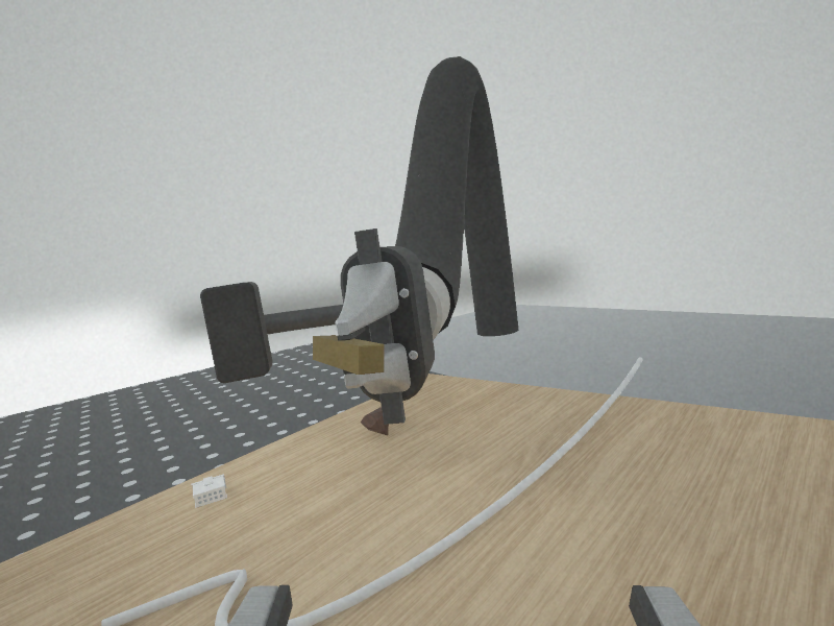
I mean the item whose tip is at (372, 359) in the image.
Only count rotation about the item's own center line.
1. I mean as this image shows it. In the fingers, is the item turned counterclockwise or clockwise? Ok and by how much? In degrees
Clockwise, 10°
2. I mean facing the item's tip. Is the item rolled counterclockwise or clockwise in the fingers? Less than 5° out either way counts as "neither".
Clockwise
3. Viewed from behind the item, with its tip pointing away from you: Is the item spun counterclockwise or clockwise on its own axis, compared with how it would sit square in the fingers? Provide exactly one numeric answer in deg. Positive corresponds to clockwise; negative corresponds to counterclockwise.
-10
